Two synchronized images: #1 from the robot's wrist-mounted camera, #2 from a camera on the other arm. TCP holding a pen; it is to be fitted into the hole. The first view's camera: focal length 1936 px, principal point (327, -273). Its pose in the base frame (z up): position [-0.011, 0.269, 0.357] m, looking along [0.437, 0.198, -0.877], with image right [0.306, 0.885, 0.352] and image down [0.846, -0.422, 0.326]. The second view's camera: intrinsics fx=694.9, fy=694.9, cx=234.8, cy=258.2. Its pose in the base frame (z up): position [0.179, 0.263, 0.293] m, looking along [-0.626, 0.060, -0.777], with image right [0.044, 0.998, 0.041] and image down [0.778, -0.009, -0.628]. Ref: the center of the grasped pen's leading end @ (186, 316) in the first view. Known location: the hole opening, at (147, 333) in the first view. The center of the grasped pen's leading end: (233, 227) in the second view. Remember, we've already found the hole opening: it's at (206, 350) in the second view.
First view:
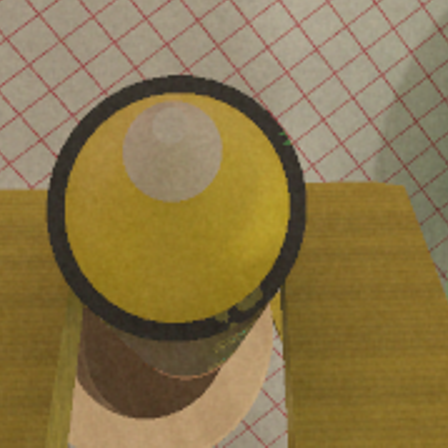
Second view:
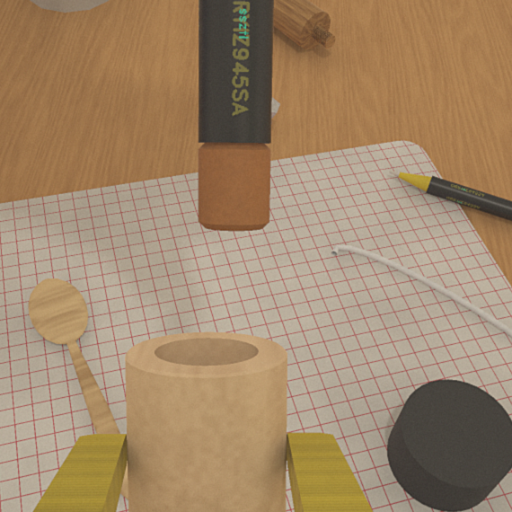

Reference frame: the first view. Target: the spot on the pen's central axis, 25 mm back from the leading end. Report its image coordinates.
(185, 302)
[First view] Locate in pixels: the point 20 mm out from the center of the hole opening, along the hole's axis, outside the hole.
(138, 322)
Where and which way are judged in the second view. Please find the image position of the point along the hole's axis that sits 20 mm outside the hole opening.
(205, 225)
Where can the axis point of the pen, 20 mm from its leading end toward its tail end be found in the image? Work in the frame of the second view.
(235, 93)
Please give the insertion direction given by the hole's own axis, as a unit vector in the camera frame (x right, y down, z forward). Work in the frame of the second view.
[0.00, 0.99, 0.14]
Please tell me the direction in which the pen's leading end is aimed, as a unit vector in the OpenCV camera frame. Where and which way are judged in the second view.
[-0.01, 0.99, 0.15]
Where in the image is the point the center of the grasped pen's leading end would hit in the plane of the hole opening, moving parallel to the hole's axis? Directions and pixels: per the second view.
(233, 353)
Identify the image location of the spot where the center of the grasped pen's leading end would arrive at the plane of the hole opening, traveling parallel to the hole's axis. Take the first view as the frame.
(191, 327)
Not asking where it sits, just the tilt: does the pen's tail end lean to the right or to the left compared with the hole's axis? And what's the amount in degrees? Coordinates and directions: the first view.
1° right
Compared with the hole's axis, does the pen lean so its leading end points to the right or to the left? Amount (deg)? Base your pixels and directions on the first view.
1° left
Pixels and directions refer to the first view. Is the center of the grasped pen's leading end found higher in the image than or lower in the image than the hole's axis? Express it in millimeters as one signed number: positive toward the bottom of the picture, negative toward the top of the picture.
-1
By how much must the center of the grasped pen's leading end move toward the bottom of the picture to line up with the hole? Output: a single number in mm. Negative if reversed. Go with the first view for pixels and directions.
1
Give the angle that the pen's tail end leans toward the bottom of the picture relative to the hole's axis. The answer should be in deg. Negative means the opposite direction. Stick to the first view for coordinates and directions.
1
